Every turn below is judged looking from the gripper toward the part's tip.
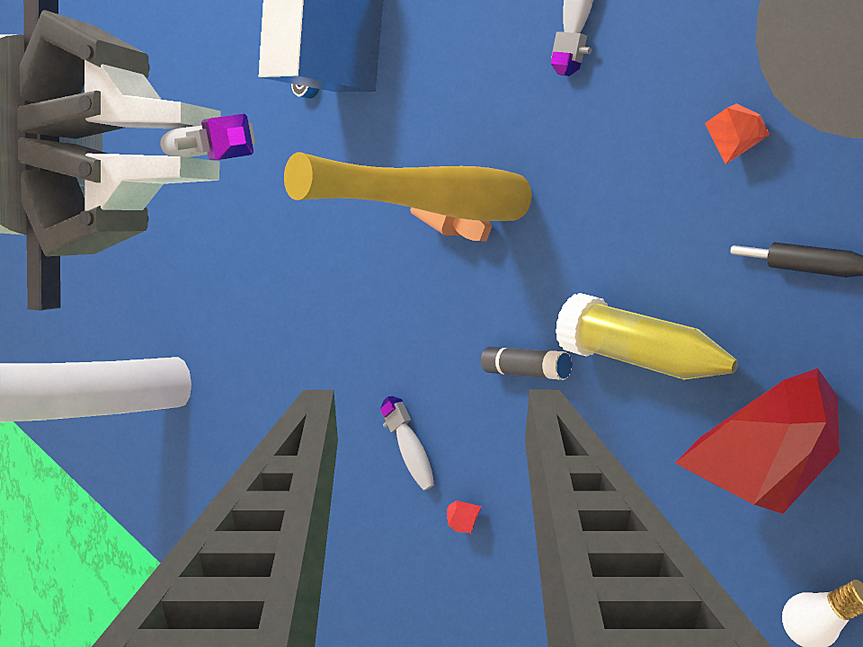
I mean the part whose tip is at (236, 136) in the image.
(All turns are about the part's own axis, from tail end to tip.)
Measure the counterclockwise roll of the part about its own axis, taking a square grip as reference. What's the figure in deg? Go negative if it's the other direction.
-13
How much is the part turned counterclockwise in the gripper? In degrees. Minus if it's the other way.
-13
